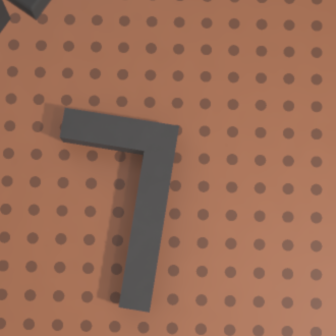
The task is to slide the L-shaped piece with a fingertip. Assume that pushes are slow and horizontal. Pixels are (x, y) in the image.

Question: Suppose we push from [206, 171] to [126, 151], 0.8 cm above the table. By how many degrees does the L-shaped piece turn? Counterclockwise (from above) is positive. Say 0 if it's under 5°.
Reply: 30
